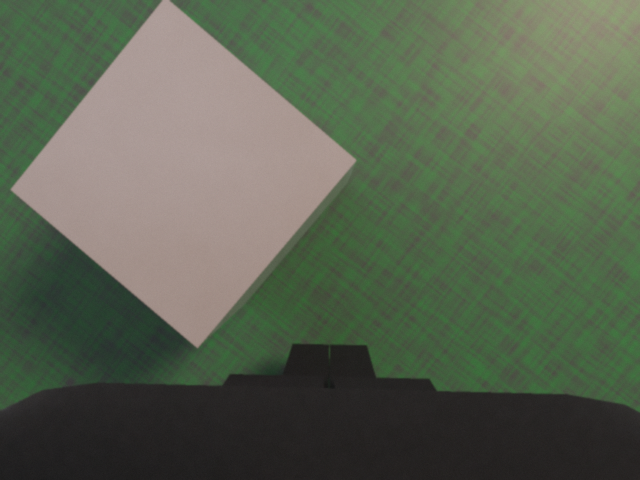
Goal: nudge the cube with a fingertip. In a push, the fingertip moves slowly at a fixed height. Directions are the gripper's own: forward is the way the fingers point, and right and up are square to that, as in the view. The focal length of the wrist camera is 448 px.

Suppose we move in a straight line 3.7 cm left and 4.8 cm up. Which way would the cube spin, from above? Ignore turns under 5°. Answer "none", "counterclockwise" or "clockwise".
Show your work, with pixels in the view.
The push goes from (329, 378) to (204, 215).
In the view, it goes mostly up.
The center of mass is at (214, 185). Projected to the push's height, it's at (226, 189).
The push's line passes left of the center of mass.
Pushing up, left of the center of mass, turns it clockwise.
Answer: clockwise

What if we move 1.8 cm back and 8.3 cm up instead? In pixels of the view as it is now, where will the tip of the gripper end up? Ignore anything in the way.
(334, 72)
